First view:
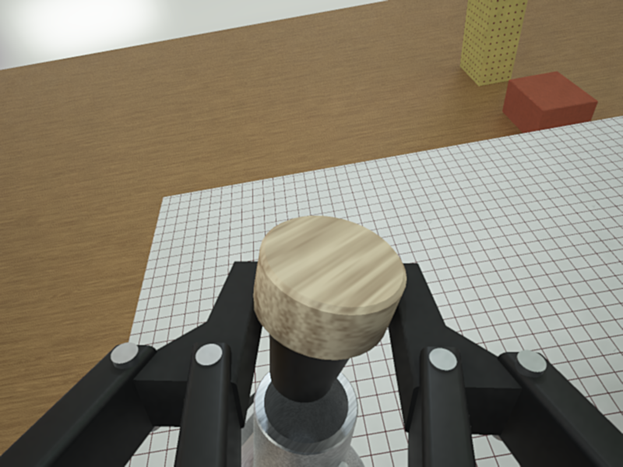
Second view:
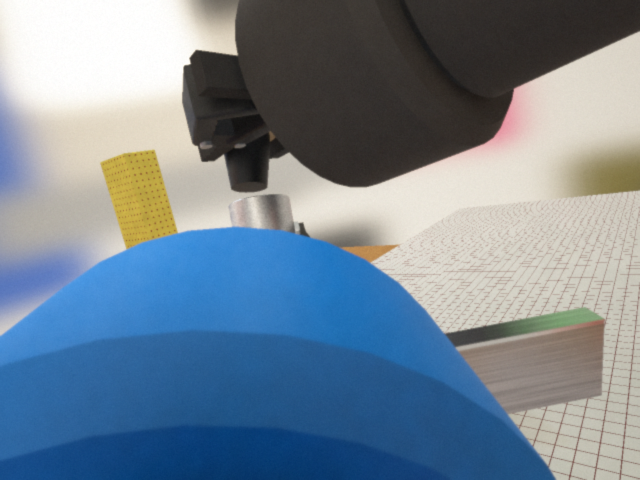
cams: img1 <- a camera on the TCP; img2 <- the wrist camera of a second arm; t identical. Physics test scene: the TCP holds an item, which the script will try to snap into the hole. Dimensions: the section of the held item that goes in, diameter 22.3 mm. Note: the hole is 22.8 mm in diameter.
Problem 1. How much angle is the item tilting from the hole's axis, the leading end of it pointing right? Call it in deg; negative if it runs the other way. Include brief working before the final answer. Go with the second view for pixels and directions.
Leading end at (249, 187)
20 mm back along its center line: (246, 146)
If it were straight, that would be at (242, 146)
The difference has a component of 3.9 px right
At about 2.15 px/mm, that's 3.9 / 2.15 = 1.8 mm
Its back end leans asin(1.8 / 20) = 5° that way, so its leading end points left
Final answer: -5
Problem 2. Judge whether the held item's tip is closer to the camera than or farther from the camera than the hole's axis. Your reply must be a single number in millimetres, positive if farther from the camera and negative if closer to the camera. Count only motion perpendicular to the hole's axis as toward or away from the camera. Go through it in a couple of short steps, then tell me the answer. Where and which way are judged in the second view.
The second view: leading end at (249, 187), hole at (259, 201)
The first view: leading end at (301, 373), hole at (306, 400)
Let g be the gap along the axis, d the offset away from the second view's camera, and s the offset to the right in the second view
s ≈ -3.4 mm
In the second view it looks 7.1 mm out along the axis: 0.98 g - 0.2 d = 7.1
In the first view it looks 6.5 mm out along the axis: 0.54 g + 0.73 d - 0.42 s = 6.5
Solving: g = 7.5 mm, d = 1.4 mm
Final answer: 1.4
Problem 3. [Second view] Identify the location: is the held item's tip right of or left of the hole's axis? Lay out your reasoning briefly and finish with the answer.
Leading end at (249, 187), hole at (259, 201)
Gap along the axis ≈ 7.5 mm
Pushed straight in, it lands at (252, 203)
Its miss has a component of 7.4 px left
Scale that way ≈ 2.18 px/mm
Offset = 7.4 / 2.18 = 3.4 mm
Final answer: left
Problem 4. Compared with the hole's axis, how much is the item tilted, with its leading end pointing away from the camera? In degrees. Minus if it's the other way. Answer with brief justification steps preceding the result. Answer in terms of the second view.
Leading end at (249, 187)
20 mm back along its center line: (246, 146)
If it were straight, that would be at (242, 146)
The difference has a component of 0.8 px farther from the camera
At about 0.71 px/mm, that's 0.8 / 0.71 = 1.1 mm
Its back end leans asin(1.1 / 20) = 3° that way, so its leading end points closer to the camera
Final answer: -3
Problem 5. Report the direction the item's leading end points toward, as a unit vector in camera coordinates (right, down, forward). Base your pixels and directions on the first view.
[-0.19, 0.81, 0.56]
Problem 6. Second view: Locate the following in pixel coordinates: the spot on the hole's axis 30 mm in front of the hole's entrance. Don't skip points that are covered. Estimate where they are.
(248, 139)
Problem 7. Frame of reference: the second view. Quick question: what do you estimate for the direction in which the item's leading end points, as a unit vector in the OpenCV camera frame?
[0.09, 0.98, -0.16]
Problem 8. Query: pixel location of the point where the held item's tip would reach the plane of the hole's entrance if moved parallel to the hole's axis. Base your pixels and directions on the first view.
(299, 390)
